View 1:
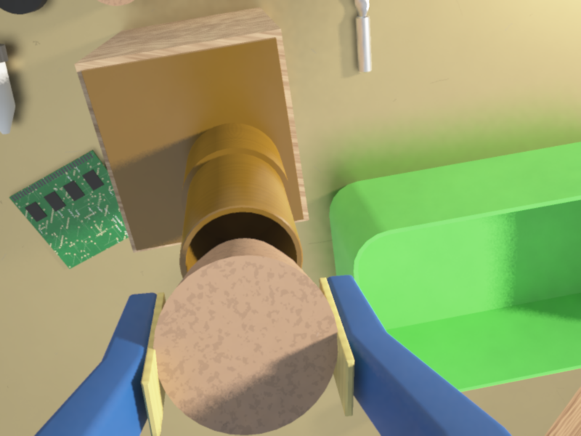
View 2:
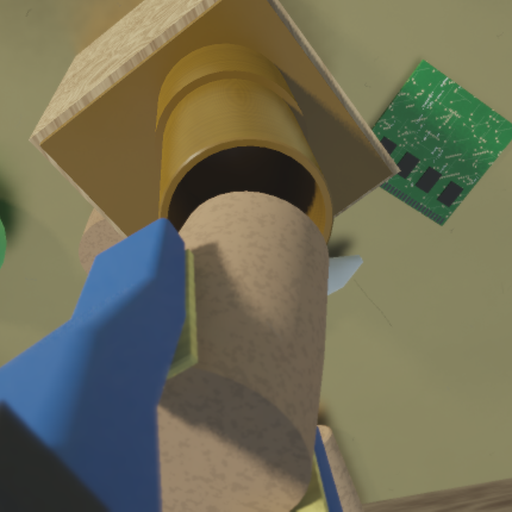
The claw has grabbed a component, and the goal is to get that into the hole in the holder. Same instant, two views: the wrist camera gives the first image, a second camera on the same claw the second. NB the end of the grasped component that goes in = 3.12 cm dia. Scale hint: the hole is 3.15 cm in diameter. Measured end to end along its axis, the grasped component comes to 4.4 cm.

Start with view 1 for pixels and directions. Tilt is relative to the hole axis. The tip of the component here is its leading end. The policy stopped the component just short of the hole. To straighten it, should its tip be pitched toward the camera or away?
Its tip should be pitched toward the camera.
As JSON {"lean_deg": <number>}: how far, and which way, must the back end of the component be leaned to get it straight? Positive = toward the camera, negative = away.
{"lean_deg": -19}
